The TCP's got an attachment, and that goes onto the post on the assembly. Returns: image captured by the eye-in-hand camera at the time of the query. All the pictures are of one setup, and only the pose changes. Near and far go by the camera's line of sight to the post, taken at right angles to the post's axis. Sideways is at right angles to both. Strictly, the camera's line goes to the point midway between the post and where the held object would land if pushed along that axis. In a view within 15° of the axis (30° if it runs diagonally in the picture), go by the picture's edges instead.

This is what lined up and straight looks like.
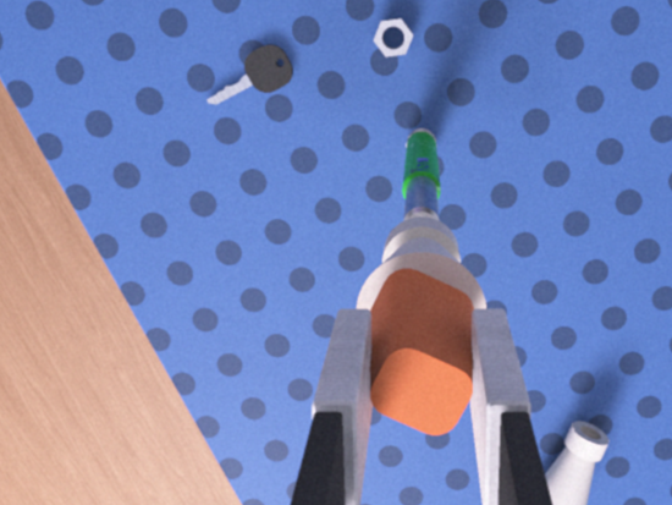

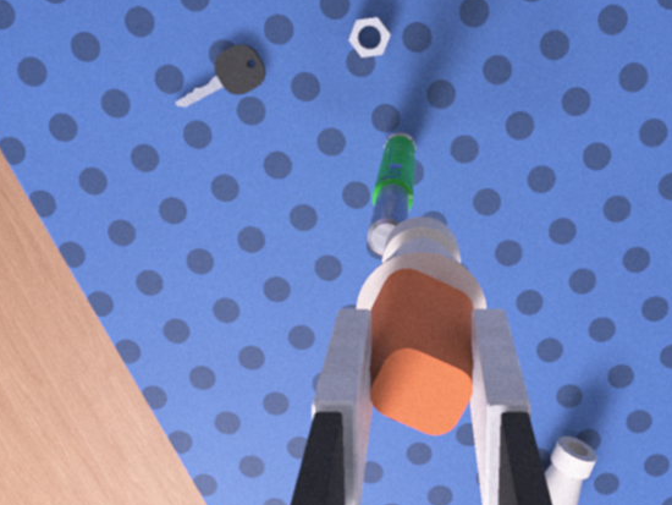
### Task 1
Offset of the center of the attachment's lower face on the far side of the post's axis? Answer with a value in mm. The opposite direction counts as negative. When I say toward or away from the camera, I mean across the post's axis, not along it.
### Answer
0
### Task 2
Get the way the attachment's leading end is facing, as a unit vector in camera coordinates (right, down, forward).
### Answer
[0.00, -0.25, 0.97]

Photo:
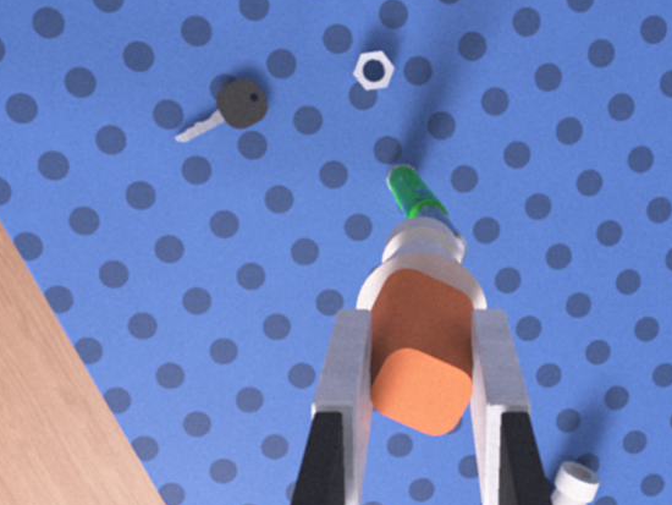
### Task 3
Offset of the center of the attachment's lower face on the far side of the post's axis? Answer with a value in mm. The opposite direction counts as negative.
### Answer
-7
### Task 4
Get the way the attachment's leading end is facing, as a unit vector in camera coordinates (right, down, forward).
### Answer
[0.00, -0.25, 0.97]

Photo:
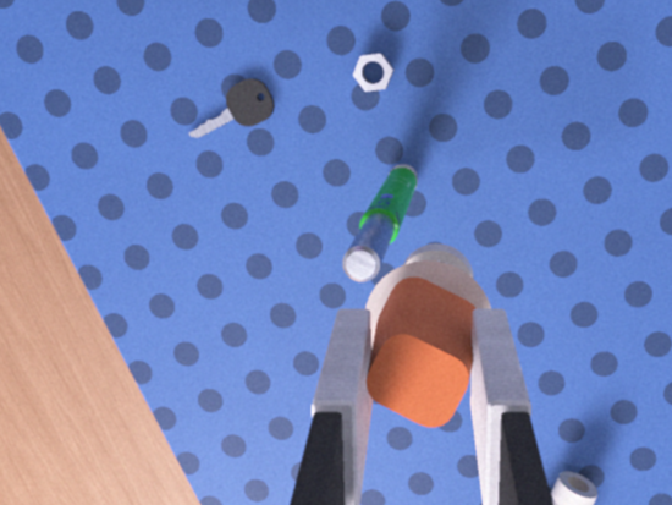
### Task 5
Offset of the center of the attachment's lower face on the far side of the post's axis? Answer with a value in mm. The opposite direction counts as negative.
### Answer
-8
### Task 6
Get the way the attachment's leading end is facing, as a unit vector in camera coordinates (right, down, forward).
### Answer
[0.06, -0.13, 0.99]

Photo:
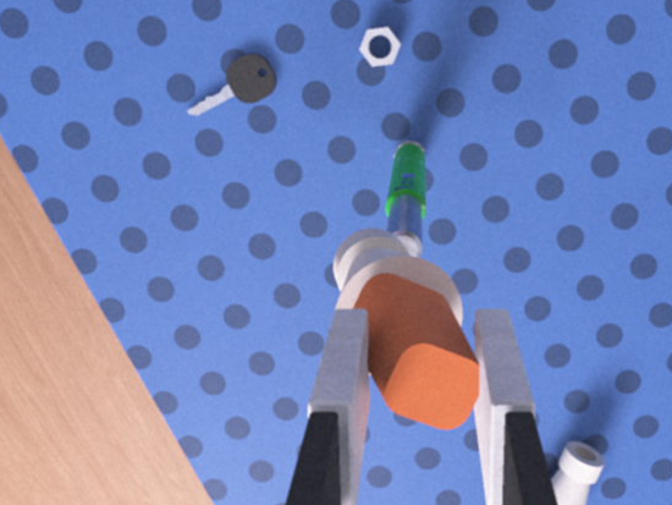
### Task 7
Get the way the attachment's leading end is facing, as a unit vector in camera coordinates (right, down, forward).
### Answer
[-0.21, -0.20, 0.96]

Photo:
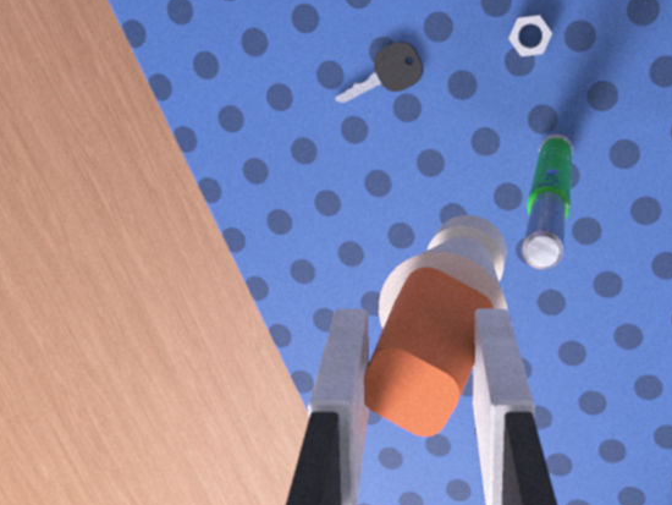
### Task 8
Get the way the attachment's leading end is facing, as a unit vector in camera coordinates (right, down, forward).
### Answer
[0.20, -0.26, 0.95]

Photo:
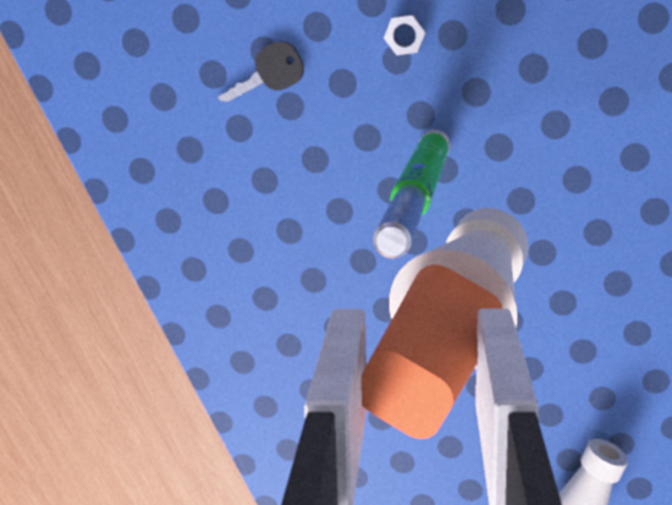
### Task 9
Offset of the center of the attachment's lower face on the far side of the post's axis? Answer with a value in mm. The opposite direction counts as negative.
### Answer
-11
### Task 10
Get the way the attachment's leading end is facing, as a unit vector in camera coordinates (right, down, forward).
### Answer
[0.28, -0.29, 0.91]

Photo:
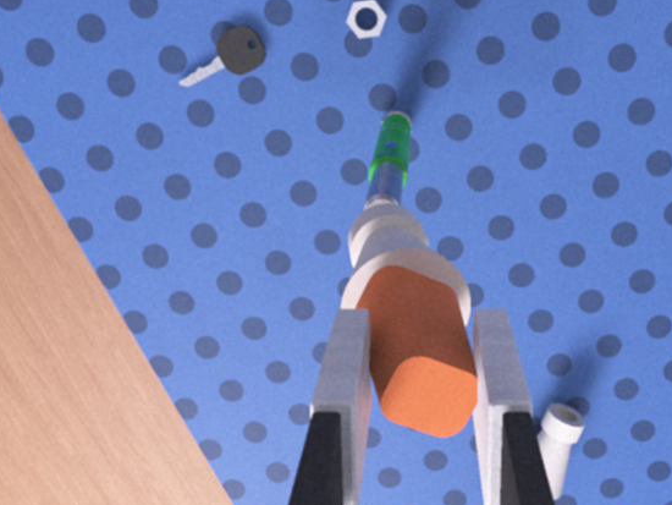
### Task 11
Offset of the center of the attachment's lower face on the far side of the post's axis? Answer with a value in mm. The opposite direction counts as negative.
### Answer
-1
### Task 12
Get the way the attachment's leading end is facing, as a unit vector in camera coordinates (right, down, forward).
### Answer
[-0.15, -0.32, 0.94]
